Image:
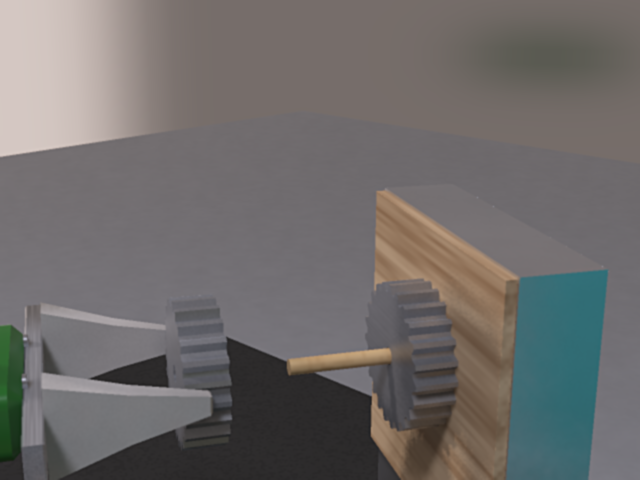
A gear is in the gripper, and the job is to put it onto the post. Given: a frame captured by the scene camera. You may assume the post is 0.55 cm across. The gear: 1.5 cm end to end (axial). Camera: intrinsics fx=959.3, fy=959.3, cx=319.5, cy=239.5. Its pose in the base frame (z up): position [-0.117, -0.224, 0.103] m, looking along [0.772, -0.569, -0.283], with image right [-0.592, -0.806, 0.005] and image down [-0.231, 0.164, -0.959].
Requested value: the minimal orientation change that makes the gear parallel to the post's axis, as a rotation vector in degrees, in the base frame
[0, 0, 0]

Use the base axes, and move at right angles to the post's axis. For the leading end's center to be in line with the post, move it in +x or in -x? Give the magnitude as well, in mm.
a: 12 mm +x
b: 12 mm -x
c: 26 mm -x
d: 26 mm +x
b

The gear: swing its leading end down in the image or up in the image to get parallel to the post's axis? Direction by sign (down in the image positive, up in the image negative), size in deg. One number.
0

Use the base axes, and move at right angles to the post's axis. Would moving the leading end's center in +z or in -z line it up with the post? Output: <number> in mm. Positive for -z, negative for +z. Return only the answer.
-4

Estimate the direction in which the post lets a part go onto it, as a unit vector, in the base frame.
[-0.35, -0.94, 0.00]

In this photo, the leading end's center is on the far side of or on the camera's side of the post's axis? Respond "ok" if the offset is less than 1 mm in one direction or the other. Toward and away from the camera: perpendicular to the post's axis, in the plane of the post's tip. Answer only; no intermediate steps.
Far side

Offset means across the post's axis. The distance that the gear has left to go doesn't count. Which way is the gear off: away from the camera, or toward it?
away

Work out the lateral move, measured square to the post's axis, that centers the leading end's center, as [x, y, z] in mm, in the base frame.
[-11.9, 4.4, 3.5]

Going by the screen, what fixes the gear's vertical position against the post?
Bring it lower

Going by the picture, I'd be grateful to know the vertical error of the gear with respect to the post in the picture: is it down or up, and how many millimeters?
Up, 2 mm
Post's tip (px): (288, 367)
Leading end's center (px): (217, 368)
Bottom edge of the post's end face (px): (289, 375)
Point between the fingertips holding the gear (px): (197, 367)
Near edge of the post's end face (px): (290, 367)
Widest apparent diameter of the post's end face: 16 px
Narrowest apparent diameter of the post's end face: 4 px
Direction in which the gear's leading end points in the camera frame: [0.96, -0.07, 0.26]
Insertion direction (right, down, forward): [0.96, -0.07, 0.26]
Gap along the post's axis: 22 mm
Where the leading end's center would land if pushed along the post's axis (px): (280, 362)
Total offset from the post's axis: 13 mm
